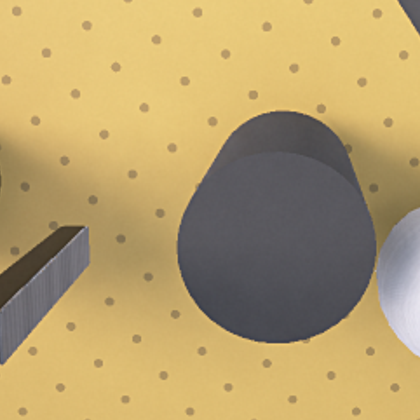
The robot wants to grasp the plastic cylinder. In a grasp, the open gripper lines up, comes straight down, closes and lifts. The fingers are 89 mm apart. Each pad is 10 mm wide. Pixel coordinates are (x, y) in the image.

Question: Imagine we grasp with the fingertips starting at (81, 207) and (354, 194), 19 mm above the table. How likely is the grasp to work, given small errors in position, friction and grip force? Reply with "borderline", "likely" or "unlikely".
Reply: borderline
